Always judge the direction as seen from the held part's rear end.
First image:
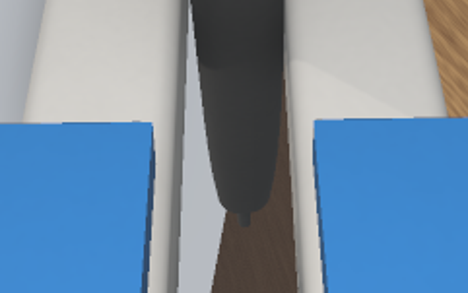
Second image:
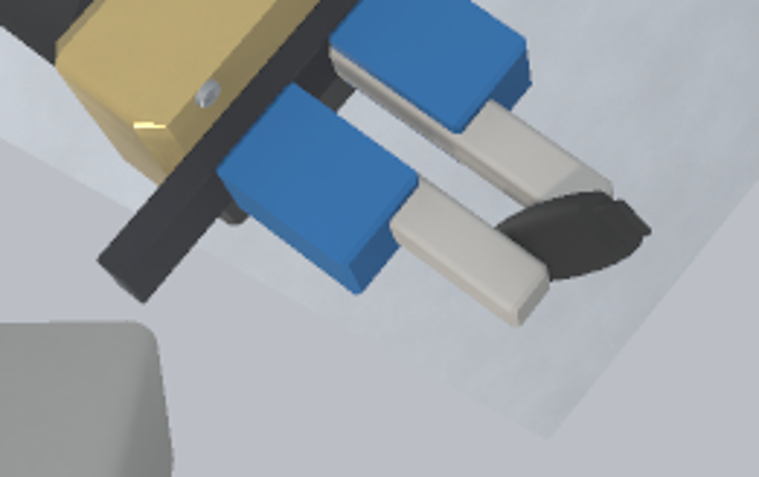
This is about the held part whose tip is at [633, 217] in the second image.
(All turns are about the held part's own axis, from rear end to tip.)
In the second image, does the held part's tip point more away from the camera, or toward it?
Toward

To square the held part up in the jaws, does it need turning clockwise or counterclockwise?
Clockwise
